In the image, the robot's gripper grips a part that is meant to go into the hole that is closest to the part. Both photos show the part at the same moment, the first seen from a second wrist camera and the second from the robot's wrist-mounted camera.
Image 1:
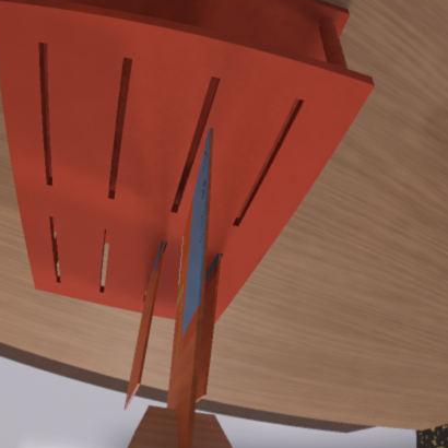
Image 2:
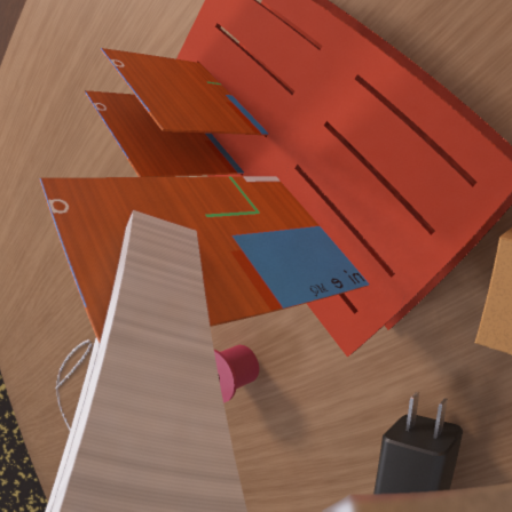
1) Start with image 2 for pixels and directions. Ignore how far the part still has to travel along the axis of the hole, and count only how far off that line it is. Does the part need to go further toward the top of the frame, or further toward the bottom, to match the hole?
Further toward the top
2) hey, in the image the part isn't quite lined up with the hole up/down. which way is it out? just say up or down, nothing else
down
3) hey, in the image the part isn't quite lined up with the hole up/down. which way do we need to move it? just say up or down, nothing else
up
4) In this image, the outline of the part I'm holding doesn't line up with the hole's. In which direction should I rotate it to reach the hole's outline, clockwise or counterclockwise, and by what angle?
Clockwise, 4.6°.
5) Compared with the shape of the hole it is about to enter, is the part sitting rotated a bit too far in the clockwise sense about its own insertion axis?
No
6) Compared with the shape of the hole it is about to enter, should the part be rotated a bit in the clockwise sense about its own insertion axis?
Yes
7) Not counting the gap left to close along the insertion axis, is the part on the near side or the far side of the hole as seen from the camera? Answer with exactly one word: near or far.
far
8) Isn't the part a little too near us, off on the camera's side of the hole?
No
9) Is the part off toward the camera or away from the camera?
away from the camera
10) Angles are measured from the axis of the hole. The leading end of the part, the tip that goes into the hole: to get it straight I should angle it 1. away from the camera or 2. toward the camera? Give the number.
1
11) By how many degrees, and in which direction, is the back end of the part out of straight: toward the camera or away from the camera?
7.2°, away from the camera
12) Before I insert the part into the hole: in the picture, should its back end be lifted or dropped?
Dropped
